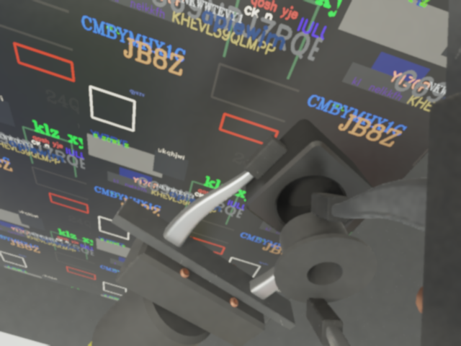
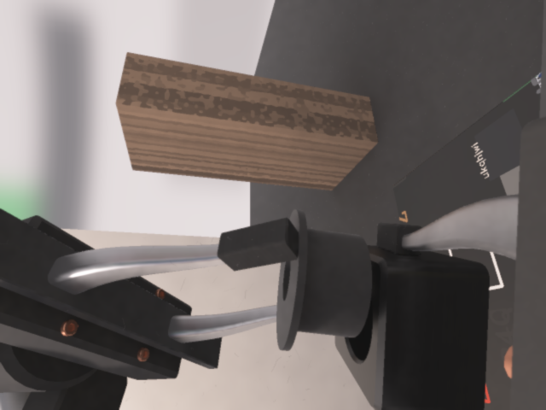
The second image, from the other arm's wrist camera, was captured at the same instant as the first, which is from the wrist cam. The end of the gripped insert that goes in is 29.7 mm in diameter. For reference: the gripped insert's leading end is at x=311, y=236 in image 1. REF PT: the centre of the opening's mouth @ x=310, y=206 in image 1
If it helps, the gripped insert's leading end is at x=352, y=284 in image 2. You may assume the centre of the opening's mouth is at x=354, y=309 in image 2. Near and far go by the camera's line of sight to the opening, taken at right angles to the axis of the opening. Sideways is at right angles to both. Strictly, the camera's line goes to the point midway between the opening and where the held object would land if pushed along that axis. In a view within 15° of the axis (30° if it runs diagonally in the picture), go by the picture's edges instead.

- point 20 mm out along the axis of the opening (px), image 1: x=321, y=237
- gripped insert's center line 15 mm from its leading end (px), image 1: x=321, y=263
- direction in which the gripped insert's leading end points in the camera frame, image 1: [0.00, -0.53, 0.85]
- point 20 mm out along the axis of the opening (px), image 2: x=294, y=307
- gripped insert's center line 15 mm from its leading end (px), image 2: x=303, y=278
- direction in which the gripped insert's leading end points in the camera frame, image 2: [0.99, 0.13, 0.06]
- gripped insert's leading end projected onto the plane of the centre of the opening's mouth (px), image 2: x=366, y=284
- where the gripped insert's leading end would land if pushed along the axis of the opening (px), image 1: x=309, y=230
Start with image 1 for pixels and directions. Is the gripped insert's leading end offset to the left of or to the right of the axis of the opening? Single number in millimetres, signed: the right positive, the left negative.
-3.6
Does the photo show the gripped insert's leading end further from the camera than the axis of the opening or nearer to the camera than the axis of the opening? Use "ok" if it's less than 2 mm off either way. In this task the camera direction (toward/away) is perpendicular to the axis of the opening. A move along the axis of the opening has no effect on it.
further
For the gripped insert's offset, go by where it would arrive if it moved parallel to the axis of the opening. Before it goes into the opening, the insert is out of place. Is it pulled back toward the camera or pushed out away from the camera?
Pushed out
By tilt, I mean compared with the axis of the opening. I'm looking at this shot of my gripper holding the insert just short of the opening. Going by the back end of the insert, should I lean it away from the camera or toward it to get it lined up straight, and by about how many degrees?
Toward the camera, 4°
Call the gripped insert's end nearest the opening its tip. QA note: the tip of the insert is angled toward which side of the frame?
Left
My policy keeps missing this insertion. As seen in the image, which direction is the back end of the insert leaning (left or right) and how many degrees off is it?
Right, 2 degrees
